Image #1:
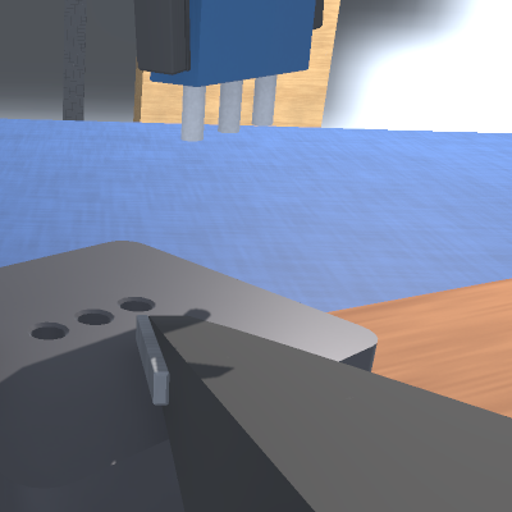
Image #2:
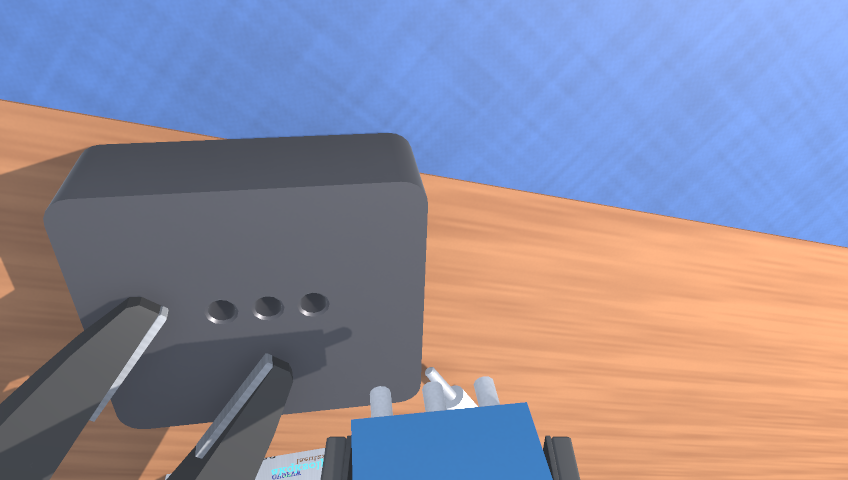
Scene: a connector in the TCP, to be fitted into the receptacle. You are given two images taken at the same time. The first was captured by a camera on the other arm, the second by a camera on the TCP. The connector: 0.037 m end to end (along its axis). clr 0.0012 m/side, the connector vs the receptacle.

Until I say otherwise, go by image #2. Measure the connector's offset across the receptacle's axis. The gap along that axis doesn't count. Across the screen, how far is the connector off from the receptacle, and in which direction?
38.6 mm to the right
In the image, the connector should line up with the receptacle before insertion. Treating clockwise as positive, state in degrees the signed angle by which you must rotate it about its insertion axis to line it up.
+2°
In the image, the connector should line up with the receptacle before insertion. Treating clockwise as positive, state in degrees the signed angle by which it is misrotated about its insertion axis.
-2°
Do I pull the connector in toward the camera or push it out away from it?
Push it out away from the camera, 1.0 mm.
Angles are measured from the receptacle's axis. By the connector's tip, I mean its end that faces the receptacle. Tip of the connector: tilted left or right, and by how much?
Right by 2°
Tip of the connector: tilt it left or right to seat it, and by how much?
Left by 2°
